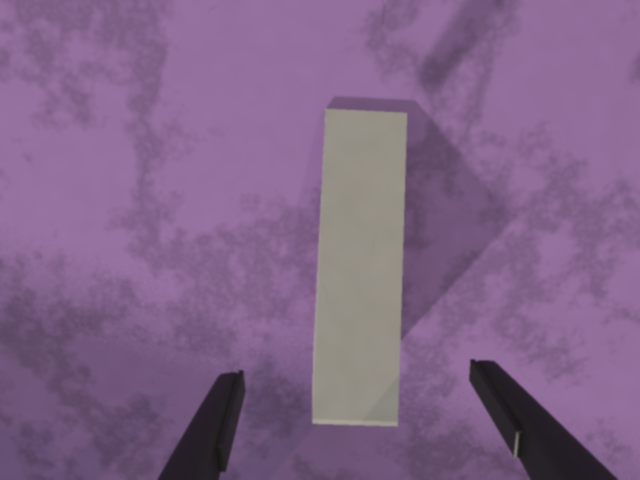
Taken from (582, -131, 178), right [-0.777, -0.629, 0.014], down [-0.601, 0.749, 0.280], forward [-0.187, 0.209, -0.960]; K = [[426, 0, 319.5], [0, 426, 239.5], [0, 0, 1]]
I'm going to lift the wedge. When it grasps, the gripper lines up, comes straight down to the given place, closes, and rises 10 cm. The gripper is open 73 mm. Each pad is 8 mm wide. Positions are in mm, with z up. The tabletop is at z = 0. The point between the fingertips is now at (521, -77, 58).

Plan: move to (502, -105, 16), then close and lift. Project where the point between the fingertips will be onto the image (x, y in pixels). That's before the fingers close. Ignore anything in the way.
(427, 293)

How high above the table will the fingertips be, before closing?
16 mm

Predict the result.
A finger hits the wedge on the way in.

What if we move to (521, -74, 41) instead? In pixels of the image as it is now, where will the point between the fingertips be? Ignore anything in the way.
(347, 352)
